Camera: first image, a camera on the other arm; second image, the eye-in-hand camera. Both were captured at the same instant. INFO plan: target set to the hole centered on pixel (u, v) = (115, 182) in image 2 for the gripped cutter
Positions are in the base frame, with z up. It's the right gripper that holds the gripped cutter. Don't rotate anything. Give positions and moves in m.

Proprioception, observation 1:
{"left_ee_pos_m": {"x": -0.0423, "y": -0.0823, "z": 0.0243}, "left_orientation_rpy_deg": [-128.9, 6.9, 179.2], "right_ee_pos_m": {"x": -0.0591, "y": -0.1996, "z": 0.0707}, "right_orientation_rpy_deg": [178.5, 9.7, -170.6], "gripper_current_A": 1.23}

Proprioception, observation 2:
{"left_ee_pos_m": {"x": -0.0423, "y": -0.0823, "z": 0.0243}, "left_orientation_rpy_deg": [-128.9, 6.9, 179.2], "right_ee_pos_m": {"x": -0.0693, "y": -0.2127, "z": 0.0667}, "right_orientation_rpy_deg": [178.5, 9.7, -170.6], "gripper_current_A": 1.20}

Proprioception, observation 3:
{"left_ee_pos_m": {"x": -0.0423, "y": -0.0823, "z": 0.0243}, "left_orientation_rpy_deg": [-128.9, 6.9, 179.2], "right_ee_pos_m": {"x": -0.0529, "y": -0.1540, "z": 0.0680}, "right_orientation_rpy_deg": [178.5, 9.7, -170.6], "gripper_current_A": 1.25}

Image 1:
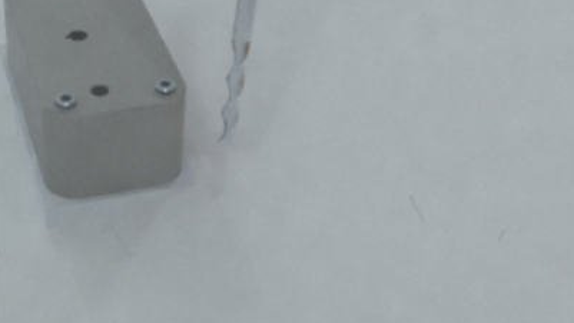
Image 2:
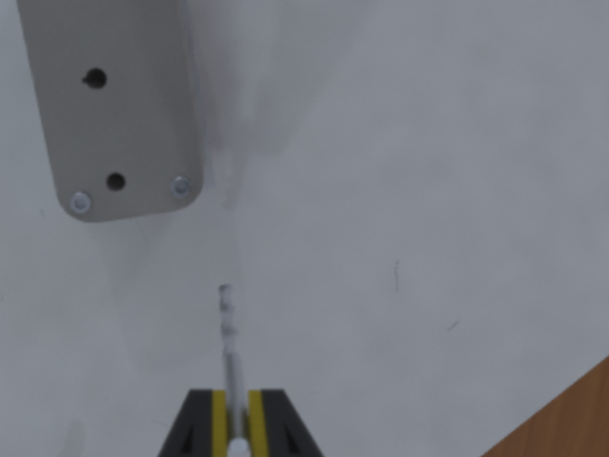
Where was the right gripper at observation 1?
{"x": -0.0591, "y": -0.1996, "z": 0.0707}
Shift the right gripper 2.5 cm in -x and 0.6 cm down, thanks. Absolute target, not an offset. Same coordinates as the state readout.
{"x": -0.0779, "y": -0.1540, "z": 0.0620}
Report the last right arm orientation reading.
[178.5, 9.7, -170.6]
